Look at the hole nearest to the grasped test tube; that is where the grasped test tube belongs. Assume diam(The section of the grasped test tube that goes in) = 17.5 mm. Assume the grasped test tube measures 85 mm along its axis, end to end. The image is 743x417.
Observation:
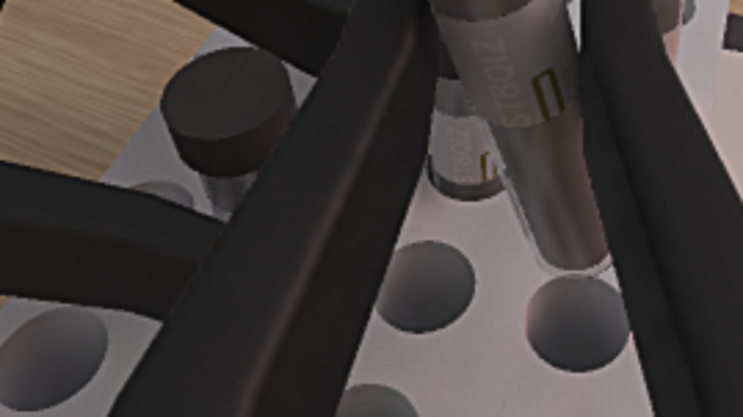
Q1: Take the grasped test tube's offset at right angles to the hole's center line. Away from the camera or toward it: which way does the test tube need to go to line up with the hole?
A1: toward
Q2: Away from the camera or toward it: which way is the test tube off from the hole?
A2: away
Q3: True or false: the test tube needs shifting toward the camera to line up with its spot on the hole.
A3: True
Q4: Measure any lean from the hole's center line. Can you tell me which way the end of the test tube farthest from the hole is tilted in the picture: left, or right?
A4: Left
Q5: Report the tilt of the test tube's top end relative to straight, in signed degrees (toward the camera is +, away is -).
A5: +2°
